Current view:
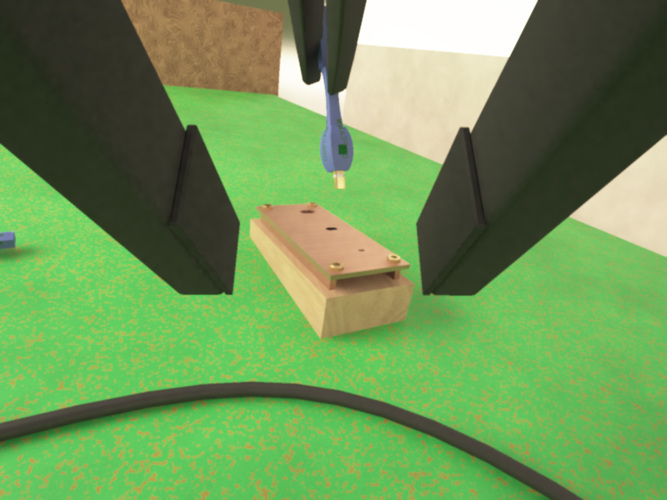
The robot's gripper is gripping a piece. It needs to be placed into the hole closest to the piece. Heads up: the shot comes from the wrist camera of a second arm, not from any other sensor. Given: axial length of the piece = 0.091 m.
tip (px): (339, 188)
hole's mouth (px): (331, 228)
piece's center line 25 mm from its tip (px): (335, 140)
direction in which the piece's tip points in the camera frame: [0.08, 0.99, 0.06]
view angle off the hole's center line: 71 degrees
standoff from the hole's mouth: 23.3 mm
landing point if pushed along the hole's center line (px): (335, 230)
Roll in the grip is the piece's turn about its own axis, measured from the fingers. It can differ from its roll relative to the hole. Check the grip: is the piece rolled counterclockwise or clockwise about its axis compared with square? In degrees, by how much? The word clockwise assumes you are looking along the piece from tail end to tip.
Unclear from this view: somewhere between 57 degrees clockwise and 18 degrees clockwise. I'd look again from closer, or from another side.
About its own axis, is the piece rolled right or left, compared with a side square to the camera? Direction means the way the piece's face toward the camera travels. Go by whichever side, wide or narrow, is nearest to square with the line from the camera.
right
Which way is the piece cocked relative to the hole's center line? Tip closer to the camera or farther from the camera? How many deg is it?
19 degrees closer
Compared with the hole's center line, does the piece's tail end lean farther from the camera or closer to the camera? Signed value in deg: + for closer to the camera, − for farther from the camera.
-19
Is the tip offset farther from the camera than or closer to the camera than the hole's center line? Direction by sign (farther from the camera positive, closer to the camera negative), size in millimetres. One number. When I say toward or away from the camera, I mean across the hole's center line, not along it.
-2.9
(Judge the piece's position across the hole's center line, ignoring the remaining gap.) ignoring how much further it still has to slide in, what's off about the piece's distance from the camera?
it's too close
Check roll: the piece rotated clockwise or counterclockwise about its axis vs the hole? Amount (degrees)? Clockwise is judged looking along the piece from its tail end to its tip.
Hard to tell from this view: probably between 33 degrees clockwise and 7 degrees counterclockwise. I'd look again from closer, or from another side.
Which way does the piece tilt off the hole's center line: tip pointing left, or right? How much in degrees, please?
10 degrees right
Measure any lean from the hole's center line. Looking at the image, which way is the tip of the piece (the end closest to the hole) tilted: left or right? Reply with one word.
right
